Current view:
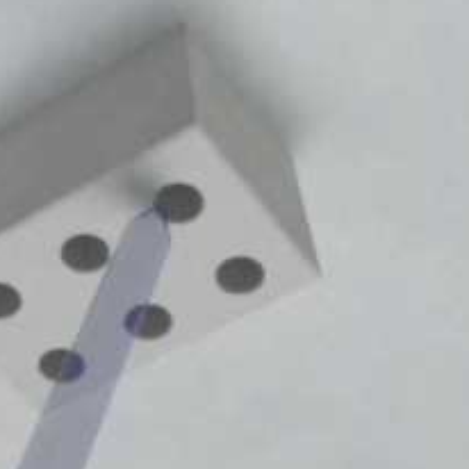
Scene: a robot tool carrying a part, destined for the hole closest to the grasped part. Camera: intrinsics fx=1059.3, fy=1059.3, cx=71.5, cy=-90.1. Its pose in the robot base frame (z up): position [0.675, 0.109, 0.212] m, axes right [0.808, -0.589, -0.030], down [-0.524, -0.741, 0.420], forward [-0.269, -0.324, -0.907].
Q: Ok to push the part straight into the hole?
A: No. Swing the part's rear end 18° right and 2° farther from the camera, pivoting on its tip. Shift the part 3.9 mm right. Then guide it straight in.
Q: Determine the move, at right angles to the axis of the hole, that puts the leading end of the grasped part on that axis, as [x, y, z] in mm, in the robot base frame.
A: [3.1, -2.4, 0.0]
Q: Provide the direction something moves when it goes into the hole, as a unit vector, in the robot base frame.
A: [0.00, 0.00, -1.00]
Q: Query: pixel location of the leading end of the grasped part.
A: [159, 209]
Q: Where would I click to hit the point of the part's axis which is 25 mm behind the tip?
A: [123, 296]
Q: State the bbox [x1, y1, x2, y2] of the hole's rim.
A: [152, 183, 204, 224]
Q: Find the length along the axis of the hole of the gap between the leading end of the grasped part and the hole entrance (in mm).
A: 1.8
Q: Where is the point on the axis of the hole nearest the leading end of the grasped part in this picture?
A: [178, 210]
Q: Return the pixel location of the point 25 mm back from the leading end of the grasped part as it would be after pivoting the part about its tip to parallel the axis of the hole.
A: [165, 302]
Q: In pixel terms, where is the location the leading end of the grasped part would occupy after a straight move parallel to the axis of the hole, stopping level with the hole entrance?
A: [159, 203]
